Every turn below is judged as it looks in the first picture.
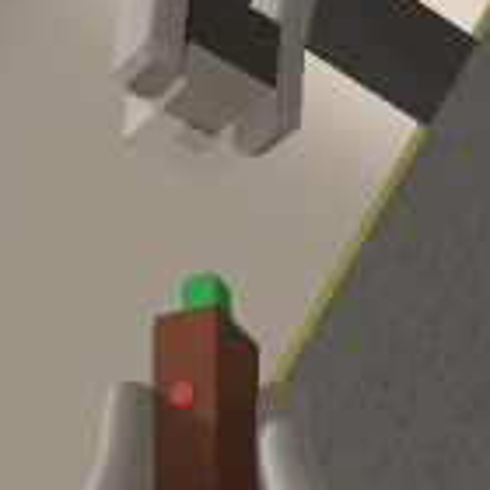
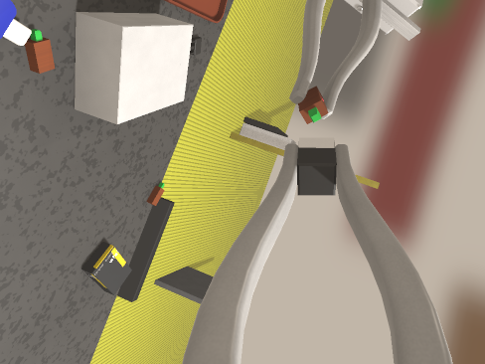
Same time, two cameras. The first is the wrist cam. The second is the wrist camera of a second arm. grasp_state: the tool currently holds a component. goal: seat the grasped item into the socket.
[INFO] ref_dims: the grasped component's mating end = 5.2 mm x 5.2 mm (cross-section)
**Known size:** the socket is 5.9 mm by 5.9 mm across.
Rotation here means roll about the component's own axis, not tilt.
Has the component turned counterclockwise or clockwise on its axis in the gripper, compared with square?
counterclockwise

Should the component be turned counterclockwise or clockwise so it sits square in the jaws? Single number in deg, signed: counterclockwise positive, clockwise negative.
-26
